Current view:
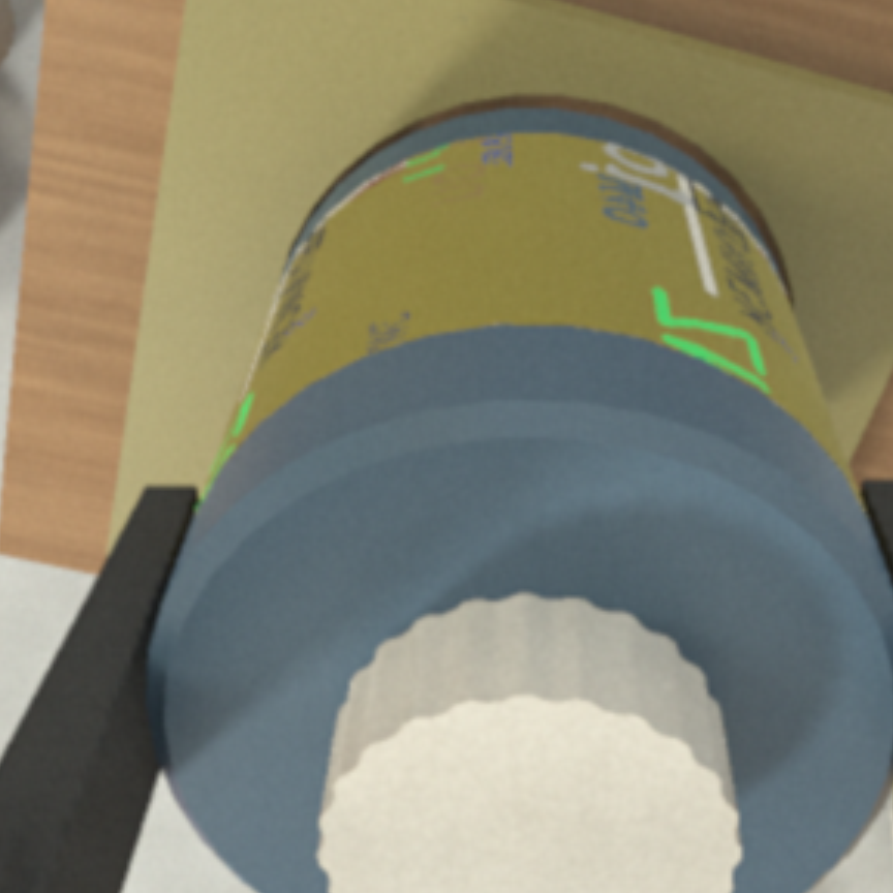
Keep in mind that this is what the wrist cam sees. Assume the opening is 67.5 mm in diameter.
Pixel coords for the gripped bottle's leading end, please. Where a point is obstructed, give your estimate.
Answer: (530, 353)
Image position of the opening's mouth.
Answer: (534, 350)
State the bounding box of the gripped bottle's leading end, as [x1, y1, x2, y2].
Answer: [292, 121, 769, 546]
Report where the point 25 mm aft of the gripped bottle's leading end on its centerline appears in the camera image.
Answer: (530, 453)
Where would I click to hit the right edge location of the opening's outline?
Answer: (793, 346)
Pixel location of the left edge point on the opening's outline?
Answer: (276, 355)
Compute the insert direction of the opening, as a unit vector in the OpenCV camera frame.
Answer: [0.00, -0.53, 0.85]
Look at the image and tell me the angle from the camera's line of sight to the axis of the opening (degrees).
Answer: 27
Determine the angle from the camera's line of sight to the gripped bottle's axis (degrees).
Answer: 27
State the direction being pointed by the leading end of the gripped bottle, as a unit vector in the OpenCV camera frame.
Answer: [0.01, -0.53, 0.85]
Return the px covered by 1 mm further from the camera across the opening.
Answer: 6.9
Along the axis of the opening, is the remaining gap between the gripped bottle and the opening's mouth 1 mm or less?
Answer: Yes
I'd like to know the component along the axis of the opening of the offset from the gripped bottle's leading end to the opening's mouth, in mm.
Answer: 0.4
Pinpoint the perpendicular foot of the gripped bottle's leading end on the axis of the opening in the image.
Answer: (534, 352)
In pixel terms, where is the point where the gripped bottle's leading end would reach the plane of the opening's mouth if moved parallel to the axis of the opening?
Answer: (530, 351)
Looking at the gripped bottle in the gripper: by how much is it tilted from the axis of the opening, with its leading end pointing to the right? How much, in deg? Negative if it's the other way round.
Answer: 0
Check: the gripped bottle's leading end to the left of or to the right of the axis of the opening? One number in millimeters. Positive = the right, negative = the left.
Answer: -0.5
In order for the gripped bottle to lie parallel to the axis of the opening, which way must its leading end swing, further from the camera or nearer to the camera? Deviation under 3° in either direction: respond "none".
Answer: none
